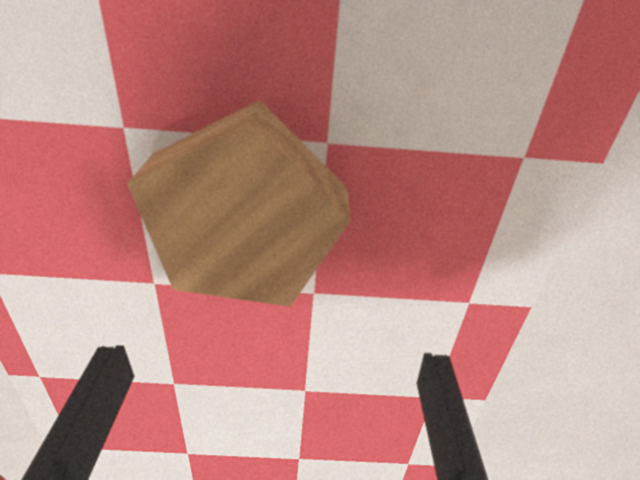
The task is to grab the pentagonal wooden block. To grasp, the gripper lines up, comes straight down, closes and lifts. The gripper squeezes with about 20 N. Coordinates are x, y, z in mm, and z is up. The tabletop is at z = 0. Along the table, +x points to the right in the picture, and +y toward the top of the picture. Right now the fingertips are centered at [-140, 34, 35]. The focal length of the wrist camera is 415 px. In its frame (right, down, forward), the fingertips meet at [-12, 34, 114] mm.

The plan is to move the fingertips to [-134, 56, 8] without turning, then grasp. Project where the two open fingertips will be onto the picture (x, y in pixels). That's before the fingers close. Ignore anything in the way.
[165, 236] and [432, 244]

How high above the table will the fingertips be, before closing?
8 mm

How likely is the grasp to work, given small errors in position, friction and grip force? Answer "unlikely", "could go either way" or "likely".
could go either way

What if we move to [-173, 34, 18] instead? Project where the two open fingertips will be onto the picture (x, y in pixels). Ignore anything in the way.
[43, 316] and [301, 323]

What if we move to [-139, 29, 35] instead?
[138, 372] and [420, 379]

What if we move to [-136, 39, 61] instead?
[95, 441] and [462, 449]
